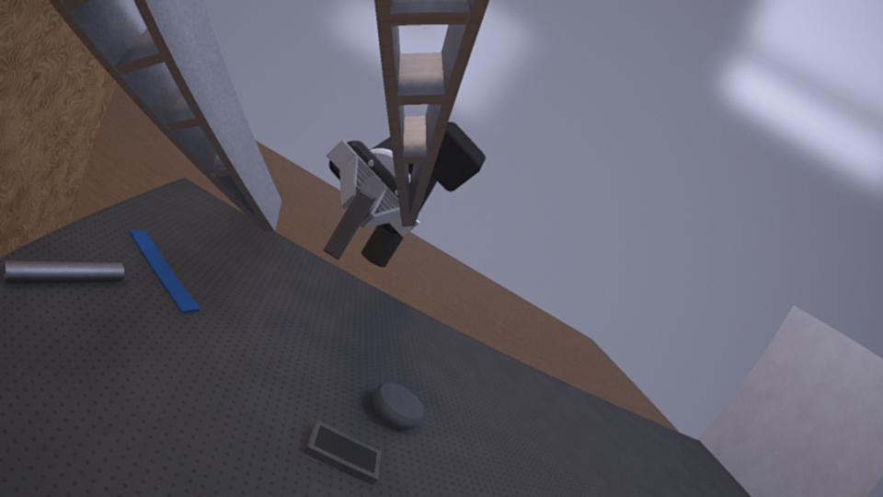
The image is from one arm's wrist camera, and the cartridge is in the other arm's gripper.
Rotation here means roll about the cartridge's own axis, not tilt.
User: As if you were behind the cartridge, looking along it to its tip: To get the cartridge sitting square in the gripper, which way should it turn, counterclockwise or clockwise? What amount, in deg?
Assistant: counterclockwise, 15.3°

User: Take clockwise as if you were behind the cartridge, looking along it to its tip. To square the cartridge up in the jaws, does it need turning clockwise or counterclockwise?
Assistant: counterclockwise

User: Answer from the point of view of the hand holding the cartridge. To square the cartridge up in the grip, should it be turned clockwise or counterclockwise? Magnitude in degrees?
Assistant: counterclockwise, 15.3°
